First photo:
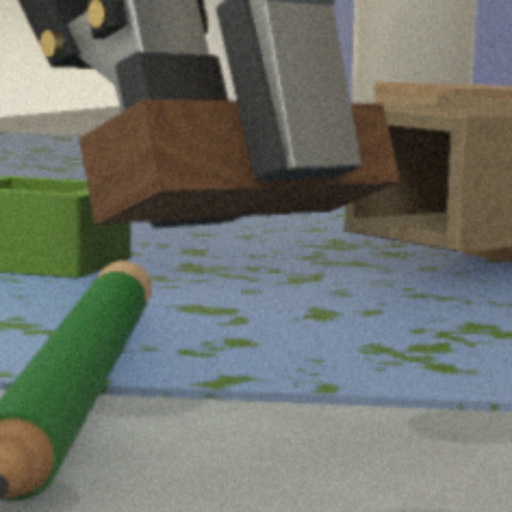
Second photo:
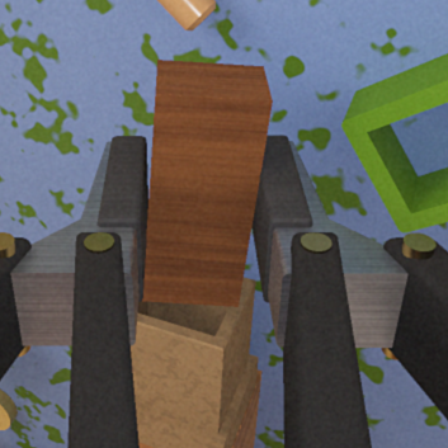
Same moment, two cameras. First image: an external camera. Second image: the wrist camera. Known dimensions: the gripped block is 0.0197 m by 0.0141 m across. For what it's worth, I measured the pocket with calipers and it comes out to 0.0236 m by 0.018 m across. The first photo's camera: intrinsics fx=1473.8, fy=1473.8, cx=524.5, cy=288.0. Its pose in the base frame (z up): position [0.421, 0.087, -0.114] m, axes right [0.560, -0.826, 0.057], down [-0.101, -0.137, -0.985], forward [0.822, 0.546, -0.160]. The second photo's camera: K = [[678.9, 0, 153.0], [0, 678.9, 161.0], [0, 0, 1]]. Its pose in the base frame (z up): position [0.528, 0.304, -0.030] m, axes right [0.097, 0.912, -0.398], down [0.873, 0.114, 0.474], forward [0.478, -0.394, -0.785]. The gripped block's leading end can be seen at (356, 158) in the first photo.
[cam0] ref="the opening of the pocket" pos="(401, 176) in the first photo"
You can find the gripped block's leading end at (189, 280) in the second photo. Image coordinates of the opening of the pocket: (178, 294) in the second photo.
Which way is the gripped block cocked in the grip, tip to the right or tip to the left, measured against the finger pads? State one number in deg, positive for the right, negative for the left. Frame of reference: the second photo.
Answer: -4
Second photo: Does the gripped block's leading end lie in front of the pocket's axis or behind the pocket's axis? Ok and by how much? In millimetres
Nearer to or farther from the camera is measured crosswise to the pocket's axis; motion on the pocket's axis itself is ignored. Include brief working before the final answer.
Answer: The second photo: tip at (189, 280), pocket at (178, 294)
The first photo: tip at (356, 158), pocket at (401, 176)
Let g be the gap along the axis, d the offset away from the second photo's camera, and s the offset to the right in the second photo
s ≈ 2.4 mm
In the second photo it looks 2.9 mm out along the axis: 0.74 g + 0.67 d - 0.01 s = 2.9
In the first photo it looks -3.4 mm across the axis (down is positive): 0.97 d + 0.23 s = -3.4
Solving: g = 7.6 mm, d = -4.1 mm
=> in front, 4.1 mm
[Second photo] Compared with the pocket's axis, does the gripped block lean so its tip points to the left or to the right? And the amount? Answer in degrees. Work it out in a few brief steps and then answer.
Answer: Tip at (189, 280)
30 mm back along its center line: (203, 162)
If it were straight, that would be at (193, 159)
The difference has a component of 9.9 px to the right
At about 5.26 px/mm, that's 9.9 / 5.26 = 1.9 mm
Its rear end leans asin(1.9 / 30) = 4° that way, so its tip points to the left
=> left, 4°
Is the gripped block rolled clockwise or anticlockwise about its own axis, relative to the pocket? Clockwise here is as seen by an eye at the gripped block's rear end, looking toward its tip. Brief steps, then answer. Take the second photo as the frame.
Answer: Across its tip, its midline runs from (143, 277) to (235, 283)
Matched to the pocket, that would run from (147, 266) to (233, 295)
So it's rolled about 22° anticlockwise
=> anticlockwise
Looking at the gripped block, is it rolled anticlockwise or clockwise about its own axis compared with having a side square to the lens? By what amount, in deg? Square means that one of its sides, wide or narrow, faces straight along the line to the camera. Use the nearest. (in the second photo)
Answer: anticlockwise, 5°
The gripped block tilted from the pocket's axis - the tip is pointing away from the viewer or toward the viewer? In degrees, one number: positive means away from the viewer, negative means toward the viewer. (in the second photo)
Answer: 1
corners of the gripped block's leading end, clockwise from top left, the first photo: (314, 136), (382, 103), (399, 182), (330, 212)
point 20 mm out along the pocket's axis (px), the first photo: (317, 180)
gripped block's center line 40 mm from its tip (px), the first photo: (159, 163)
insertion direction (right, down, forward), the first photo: [0.64, -0.09, 0.76]
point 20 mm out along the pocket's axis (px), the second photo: (179, 222)
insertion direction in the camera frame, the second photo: [0.01, 0.86, 0.51]
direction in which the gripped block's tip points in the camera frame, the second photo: [-0.05, 0.84, 0.53]
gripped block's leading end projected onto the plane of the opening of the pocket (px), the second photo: (189, 307)
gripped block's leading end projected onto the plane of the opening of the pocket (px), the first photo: (387, 157)
